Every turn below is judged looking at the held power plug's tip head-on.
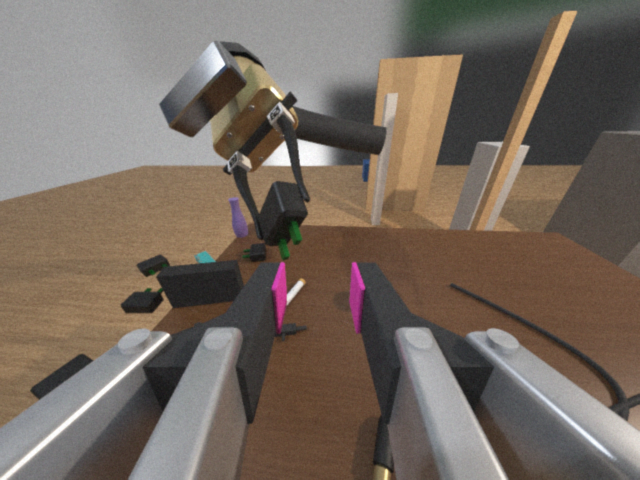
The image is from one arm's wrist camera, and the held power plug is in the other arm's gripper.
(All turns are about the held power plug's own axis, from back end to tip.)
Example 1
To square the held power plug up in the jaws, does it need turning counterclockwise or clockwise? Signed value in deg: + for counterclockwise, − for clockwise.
-26

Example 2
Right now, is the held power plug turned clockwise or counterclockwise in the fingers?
Counterclockwise
